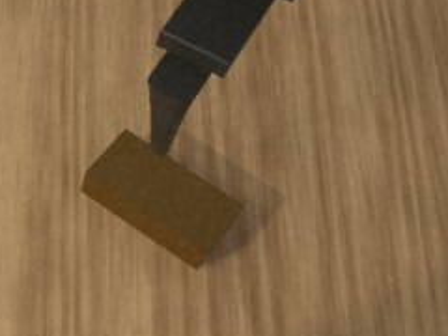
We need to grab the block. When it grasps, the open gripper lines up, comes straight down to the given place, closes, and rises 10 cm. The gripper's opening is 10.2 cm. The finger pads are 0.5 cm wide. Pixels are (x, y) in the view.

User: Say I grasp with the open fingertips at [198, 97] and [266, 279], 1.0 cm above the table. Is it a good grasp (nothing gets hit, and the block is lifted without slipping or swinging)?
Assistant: No.
